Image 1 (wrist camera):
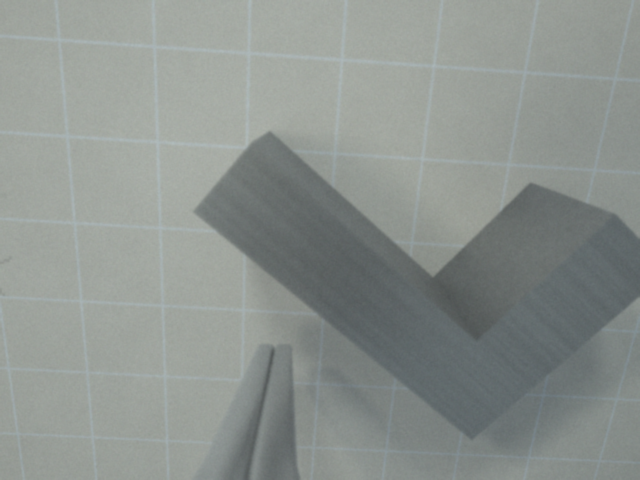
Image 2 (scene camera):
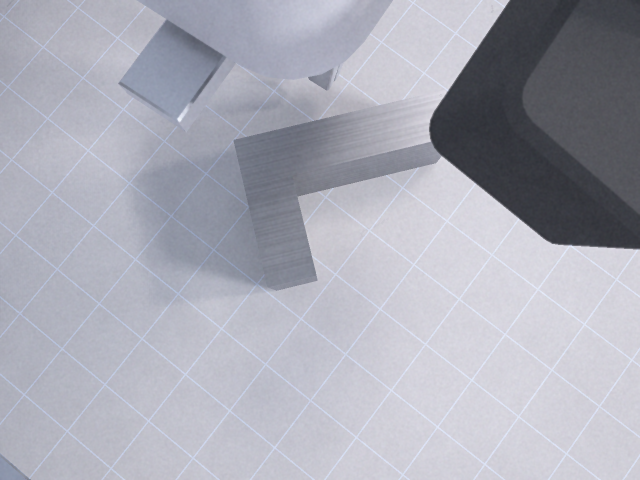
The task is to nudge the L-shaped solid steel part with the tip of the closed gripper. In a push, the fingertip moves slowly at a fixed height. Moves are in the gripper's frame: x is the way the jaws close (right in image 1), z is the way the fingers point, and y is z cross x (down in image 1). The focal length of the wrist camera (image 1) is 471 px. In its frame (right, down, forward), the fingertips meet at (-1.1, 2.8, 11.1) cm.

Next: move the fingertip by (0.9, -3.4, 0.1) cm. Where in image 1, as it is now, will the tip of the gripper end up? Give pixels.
(311, 217)

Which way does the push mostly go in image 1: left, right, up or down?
up

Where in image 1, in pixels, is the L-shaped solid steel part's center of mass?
(416, 274)

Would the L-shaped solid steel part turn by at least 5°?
Yes.
